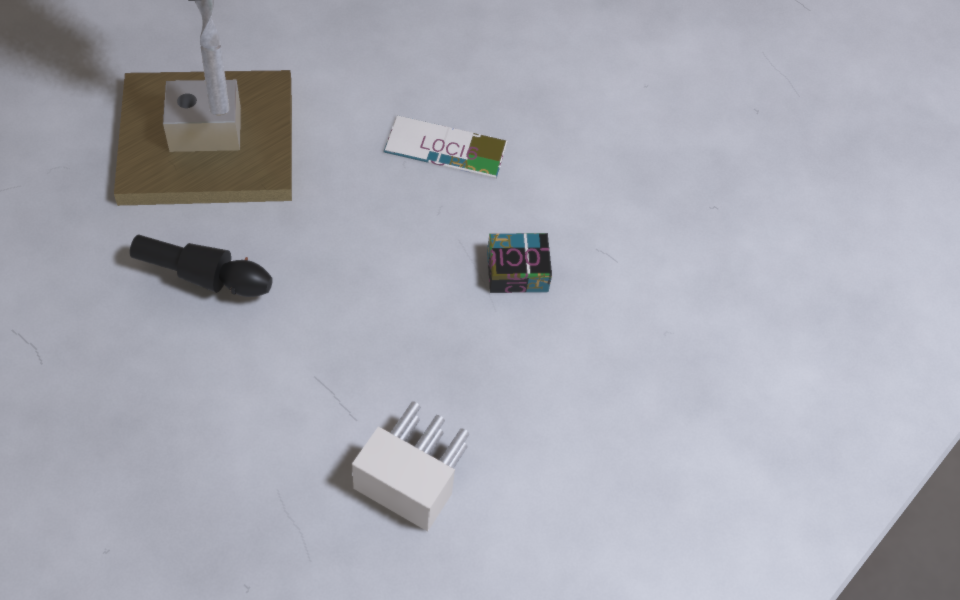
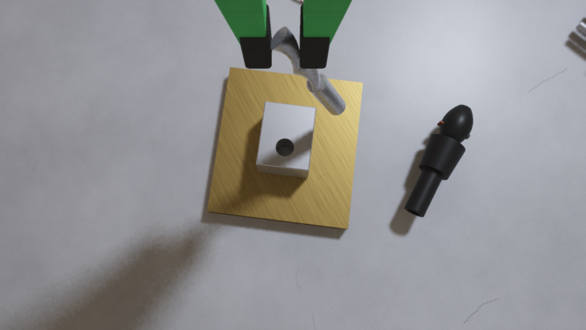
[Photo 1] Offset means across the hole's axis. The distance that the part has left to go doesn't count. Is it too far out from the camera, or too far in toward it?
Too far in toward the camera, 25.9 mm.
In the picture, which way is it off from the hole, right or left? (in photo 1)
right
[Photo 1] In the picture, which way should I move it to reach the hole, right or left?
left
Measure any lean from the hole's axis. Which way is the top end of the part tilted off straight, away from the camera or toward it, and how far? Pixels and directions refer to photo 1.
Away from the camera, 20 degrees
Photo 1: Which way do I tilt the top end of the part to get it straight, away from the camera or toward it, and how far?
Toward the camera, 20 degrees
